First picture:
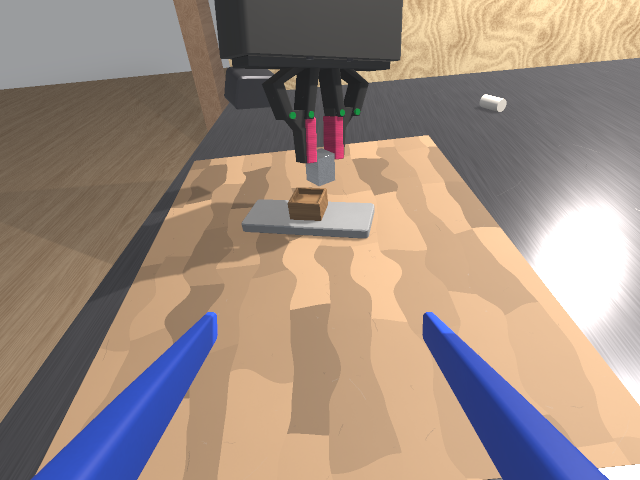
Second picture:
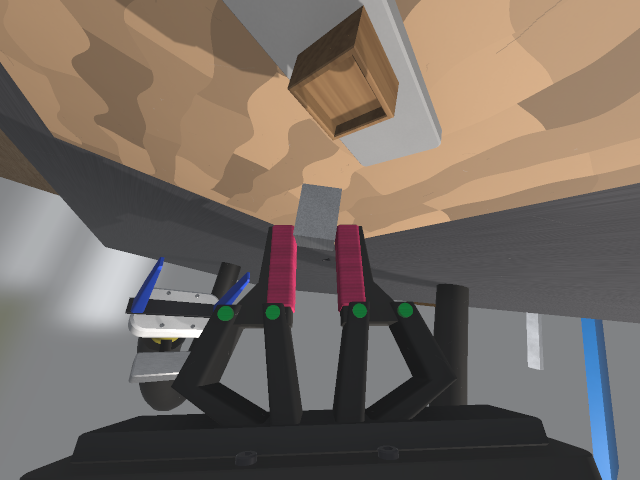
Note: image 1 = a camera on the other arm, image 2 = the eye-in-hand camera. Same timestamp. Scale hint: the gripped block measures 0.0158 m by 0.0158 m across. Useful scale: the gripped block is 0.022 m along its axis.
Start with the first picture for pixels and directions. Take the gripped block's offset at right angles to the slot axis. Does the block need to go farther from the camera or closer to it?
Farther from the camera, by 22 mm.
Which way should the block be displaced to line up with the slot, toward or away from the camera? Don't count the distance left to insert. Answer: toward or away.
away
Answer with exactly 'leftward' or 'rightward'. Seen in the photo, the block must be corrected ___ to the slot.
leftward
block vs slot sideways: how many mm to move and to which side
12 mm, left
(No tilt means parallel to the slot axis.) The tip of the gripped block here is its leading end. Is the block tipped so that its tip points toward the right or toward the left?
Its tip points toward the left.
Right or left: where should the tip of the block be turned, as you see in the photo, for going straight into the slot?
right
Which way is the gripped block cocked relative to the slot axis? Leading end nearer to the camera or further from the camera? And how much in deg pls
nearer, 1 degree
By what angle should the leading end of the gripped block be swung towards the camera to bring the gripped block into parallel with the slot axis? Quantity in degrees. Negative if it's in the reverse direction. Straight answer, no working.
-1
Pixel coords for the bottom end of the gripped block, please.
[320, 180]
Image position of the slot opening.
[307, 195]
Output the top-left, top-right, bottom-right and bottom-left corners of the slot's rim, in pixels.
[298, 188], [323, 189], [317, 202], [290, 201]
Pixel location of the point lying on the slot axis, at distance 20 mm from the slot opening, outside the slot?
[304, 173]
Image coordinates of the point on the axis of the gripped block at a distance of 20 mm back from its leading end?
[319, 155]
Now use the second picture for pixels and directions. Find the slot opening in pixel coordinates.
[341, 104]
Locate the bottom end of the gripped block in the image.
[322, 195]
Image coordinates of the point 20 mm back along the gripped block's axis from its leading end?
[315, 239]
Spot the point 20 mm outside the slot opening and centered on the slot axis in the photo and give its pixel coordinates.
[330, 151]
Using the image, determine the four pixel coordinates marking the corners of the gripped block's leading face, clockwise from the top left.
[302, 183], [342, 188], [339, 205], [305, 201]
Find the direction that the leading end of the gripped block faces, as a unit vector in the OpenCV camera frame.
[0.14, -0.95, 0.26]
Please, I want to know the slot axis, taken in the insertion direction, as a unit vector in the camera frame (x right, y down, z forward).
[0.20, -0.94, 0.27]
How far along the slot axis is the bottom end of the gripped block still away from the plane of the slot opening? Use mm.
23 mm
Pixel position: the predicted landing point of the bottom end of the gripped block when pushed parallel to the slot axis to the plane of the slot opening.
[332, 149]
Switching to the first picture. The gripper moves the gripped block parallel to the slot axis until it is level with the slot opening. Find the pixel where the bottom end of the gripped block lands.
[323, 206]
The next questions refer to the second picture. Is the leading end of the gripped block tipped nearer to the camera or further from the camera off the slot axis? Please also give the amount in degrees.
0 degrees
